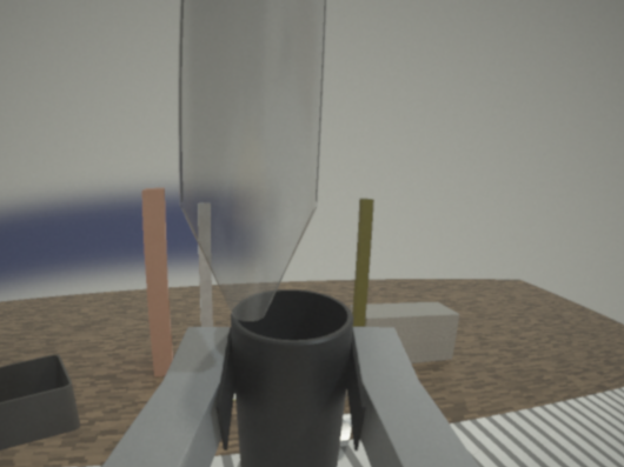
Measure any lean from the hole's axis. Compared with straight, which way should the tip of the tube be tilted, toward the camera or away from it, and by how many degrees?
Away from the camera, 2°
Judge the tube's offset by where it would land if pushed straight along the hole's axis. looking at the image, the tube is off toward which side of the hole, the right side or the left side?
the left side
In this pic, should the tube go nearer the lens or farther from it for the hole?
Farther
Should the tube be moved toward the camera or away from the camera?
away from the camera
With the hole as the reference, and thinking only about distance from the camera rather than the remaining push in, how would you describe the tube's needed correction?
Further from the camera
